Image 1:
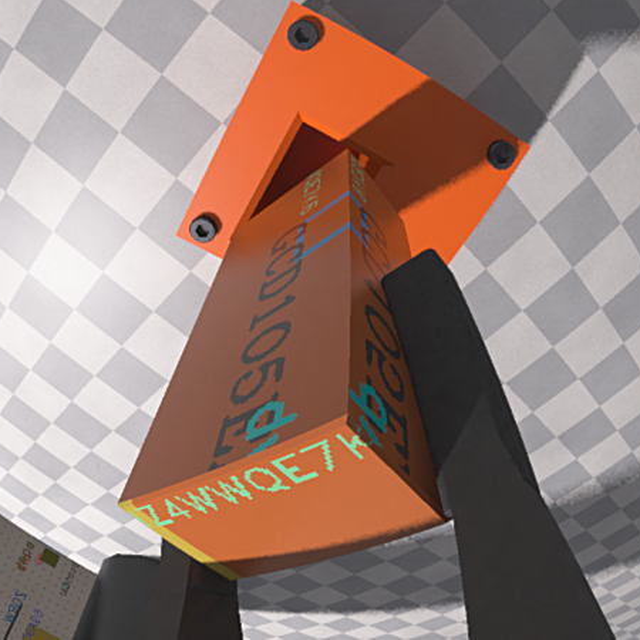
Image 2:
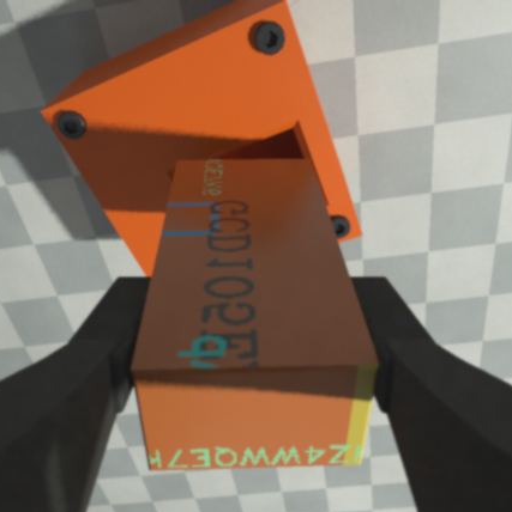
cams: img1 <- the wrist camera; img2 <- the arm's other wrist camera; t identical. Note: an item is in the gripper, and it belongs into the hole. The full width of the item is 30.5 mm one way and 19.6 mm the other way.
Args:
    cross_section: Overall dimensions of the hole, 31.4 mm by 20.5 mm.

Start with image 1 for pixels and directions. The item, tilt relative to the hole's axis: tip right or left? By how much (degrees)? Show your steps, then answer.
Tip at (318, 225)
50 mm back along its center line: (296, 394)
If it were straight, that would be at (306, 382)
The difference has a component of 8.8 px left
At about 7.81 px/mm, that's 8.8 / 7.81 = 1.1 mm
Its rear end leans asin(1.1 / 50) = 1° that way, so its tip points right
Final answer: Right, 1°
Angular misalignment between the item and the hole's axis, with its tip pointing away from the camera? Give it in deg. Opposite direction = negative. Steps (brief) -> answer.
If it were straight, the item would be seen about 23° from end-on
It's seen about 26° from end-on
Its rear end leans 26 - 23 = 3° away from the camera, so its tip points towards the camera
Final answer: -3
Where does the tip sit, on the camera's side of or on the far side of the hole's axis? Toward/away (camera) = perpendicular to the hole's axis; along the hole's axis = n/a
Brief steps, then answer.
Image 1: tip at (318, 225), hole at (309, 203)
Image 2: tip at (244, 197), hole at (249, 188)
Let g be the gap along the axis, d the offset away from image 1's camera, and s the offset to the right in image 1
s ≈ 2.3 mm
In image 1 it looks 4.4 mm out along the axis: 0.35 g + 0.93 d - 0.03 s = 4.4
In image 2 it looks 2.2 mm out along the axis: 0.43 g - 0.69 d - 0.58 s = 2.2
Solving: g = 9.9 mm, d = 1.1 mm
Final answer: Far side
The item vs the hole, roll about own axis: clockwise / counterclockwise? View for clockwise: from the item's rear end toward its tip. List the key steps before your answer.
Across its tip, its midline runs from (265, 260) to (374, 186)
Matched to the hole, that would run from (285, 276) to (353, 168)
So it's rolled about 22° clockwise
Final answer: Clockwise
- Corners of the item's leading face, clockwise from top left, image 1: (238, 230), (346, 151), (400, 220), (292, 289)
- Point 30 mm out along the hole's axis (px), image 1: (303, 264)
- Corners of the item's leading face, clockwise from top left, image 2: (179, 161), (307, 160), (303, 230), (185, 232)
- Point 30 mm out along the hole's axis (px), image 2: (246, 250)
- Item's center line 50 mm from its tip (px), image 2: (251, 329)
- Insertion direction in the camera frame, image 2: [0.01, -0.59, 0.81]
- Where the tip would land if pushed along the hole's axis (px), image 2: (245, 180)
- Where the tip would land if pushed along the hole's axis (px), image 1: (319, 208)
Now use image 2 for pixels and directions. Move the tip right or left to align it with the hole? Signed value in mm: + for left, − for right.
-1.1
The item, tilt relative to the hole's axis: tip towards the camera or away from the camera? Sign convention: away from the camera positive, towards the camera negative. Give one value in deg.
1
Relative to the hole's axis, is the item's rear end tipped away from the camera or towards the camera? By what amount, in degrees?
Towards, 1°
